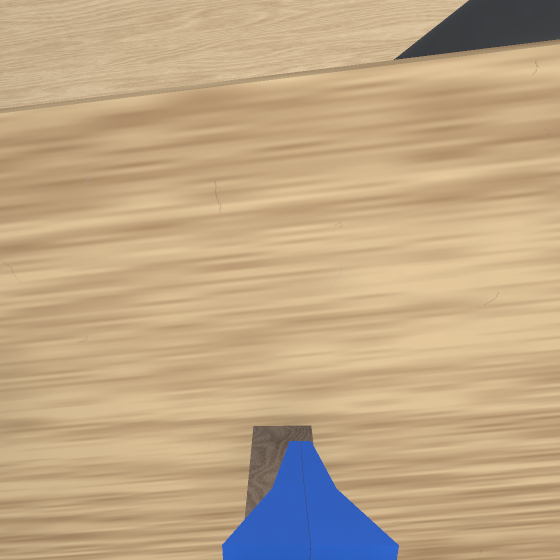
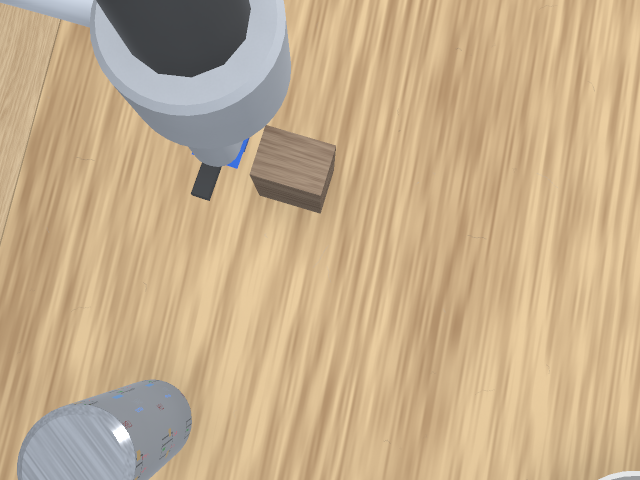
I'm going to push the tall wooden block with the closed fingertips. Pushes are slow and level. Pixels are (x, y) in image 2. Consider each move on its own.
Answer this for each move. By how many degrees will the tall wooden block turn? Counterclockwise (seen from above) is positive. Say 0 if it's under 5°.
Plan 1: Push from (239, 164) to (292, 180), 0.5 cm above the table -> 0
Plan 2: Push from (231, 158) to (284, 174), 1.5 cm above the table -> 0
